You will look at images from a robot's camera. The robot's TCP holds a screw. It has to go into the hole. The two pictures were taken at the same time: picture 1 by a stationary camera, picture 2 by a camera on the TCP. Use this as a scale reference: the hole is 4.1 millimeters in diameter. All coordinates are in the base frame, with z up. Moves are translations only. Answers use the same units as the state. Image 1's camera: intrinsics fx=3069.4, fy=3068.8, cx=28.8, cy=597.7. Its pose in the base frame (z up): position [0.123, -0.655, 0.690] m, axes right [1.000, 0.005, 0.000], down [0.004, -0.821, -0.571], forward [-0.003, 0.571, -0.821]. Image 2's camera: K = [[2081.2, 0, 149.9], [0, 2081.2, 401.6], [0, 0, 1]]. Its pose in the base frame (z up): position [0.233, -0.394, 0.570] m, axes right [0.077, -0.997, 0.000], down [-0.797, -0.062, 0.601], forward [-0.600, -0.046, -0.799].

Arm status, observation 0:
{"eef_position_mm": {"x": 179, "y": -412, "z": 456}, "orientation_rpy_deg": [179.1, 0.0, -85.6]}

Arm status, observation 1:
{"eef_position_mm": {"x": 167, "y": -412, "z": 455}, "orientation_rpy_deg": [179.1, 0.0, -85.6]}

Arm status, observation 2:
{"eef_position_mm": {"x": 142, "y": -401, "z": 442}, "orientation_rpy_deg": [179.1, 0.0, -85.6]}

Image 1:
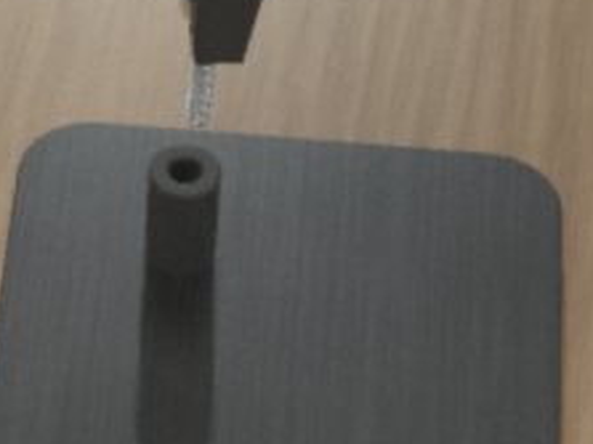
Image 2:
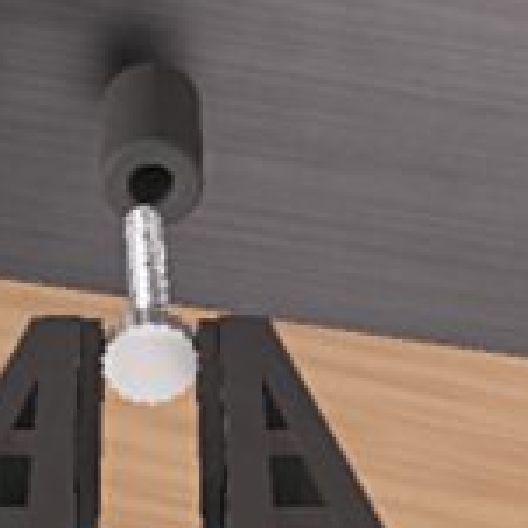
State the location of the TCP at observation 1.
{"x": 167, "y": -412, "z": 455}

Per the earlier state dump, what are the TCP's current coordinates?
{"x": 142, "y": -401, "z": 442}
